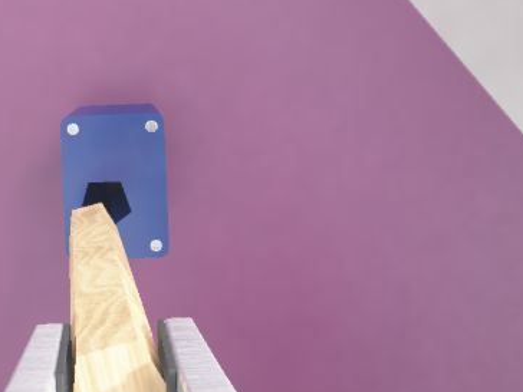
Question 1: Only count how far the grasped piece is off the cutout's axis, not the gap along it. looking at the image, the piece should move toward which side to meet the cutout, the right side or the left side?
the right side

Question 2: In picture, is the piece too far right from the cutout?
No

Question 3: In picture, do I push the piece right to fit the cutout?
Yes

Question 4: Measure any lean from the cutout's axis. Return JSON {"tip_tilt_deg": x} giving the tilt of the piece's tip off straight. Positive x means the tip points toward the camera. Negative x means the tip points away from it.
{"tip_tilt_deg": -3}

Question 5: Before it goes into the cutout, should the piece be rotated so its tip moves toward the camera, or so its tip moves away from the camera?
It should be rotated so its tip moves toward the camera.

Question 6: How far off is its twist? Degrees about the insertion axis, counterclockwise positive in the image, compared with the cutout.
+11

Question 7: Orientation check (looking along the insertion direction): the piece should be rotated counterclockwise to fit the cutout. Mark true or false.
False

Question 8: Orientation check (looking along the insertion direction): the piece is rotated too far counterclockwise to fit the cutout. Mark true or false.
True

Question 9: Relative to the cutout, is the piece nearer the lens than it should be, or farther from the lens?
Farther

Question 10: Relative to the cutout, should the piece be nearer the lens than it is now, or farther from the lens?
Nearer

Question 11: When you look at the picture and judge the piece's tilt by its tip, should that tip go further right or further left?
The tip should go further right.

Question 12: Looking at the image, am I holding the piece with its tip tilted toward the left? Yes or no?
Yes
